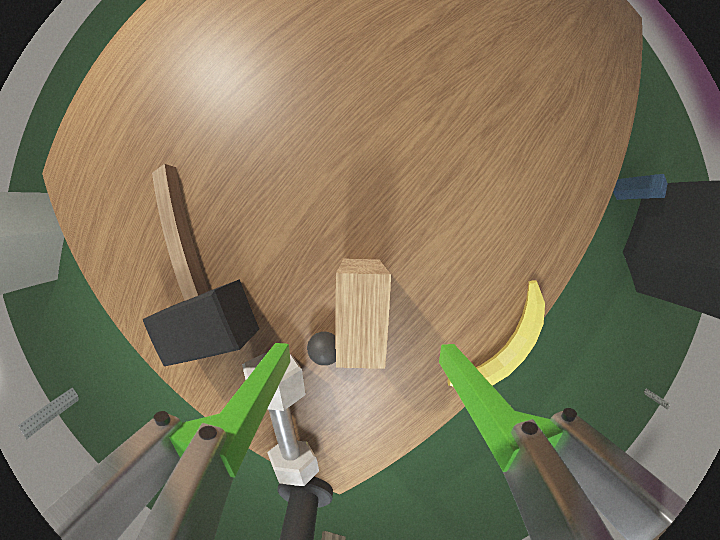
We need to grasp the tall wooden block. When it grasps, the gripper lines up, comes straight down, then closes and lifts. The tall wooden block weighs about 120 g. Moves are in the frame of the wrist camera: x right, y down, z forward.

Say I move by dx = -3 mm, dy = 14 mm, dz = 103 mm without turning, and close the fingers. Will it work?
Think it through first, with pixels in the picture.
Open fingertips: (319, 329) and (397, 330)
Their height above the table: 44 mm
Way in: clear.
The fingers overlap it by 41 mm from their tips.
Width at the pads: 34 mm
Once gripped, the pads press on it head-on.
Weight: about 120 g
Center of mass: (361, 305), 22 mm horizontally from the middle of where it's gripped
The pads can hold that.
Answer: Yes

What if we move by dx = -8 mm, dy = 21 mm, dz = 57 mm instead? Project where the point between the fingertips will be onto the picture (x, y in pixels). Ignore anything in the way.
(352, 356)

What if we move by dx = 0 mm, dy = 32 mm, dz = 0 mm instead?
(365, 419)

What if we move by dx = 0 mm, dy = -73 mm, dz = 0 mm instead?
(365, 182)

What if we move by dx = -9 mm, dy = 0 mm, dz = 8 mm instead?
(346, 350)

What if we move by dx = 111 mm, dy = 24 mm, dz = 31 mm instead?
(531, 360)

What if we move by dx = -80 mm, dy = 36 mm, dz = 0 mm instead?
(211, 407)

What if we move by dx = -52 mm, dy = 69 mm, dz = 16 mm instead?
(276, 446)

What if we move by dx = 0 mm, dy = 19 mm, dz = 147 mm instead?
(362, 325)
